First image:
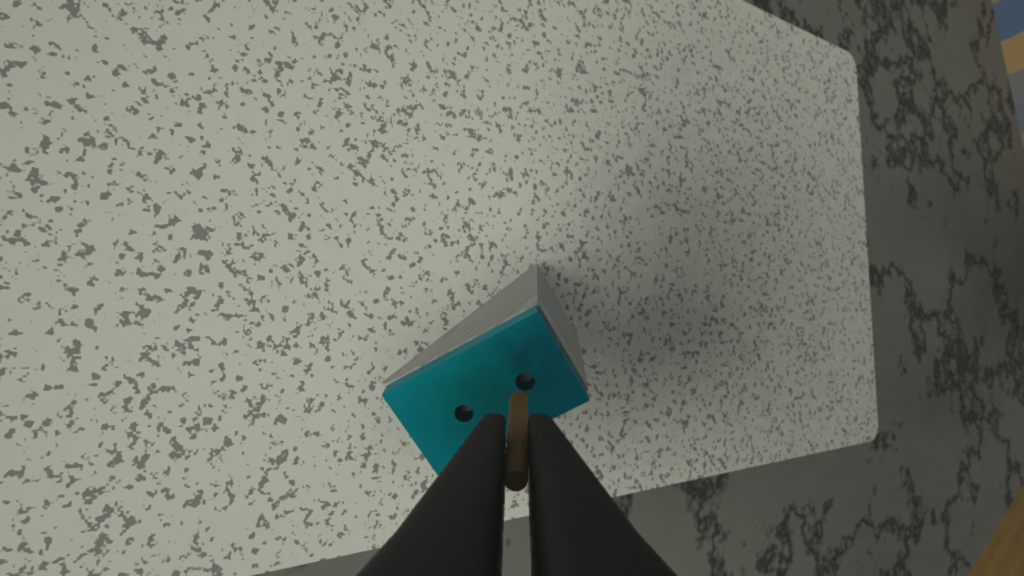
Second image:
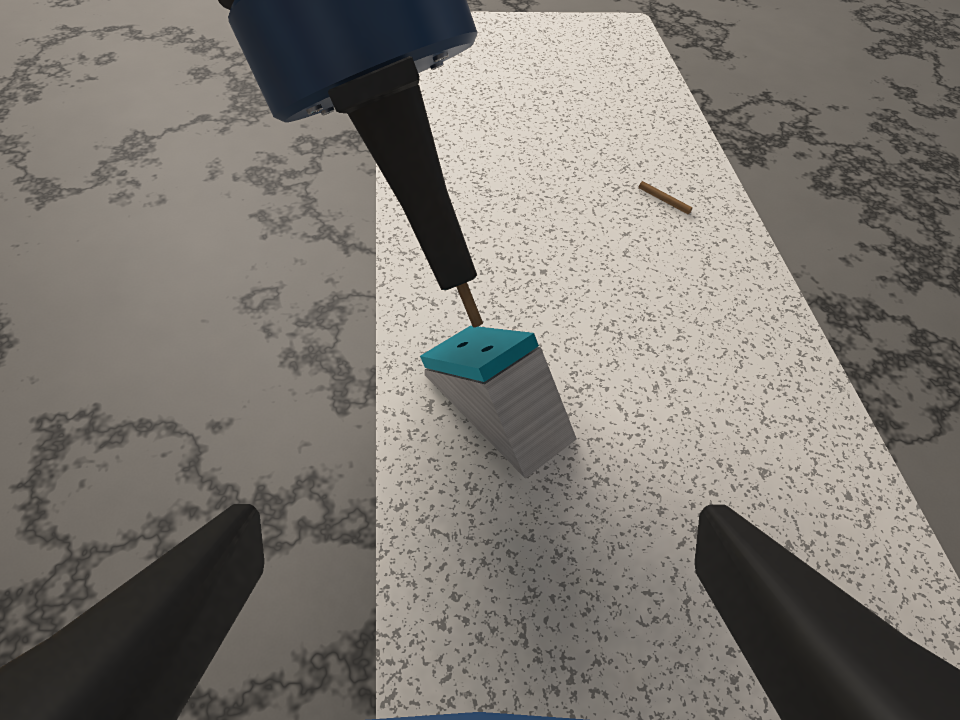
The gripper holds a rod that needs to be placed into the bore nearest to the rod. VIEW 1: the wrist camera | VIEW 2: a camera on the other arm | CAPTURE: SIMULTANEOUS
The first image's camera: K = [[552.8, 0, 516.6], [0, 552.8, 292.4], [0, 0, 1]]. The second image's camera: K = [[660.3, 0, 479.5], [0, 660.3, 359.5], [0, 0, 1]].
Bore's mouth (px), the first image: (525, 381)
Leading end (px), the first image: (518, 399)
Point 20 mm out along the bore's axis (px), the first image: (525, 421)
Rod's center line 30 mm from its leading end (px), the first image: (516, 474)
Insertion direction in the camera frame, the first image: [0.01, -0.28, 0.96]
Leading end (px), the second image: (477, 324)
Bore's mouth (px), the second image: (487, 348)
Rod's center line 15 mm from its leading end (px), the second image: (463, 289)
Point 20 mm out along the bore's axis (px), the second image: (468, 301)
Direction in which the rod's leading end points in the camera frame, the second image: [0.36, 0.87, 0.33]
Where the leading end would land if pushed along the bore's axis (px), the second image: (487, 347)
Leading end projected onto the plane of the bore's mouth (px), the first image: (519, 381)
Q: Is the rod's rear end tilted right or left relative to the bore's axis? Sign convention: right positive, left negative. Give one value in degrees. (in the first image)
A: -0.7
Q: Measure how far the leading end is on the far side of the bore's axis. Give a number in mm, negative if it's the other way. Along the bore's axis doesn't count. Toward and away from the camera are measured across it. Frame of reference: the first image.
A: 0
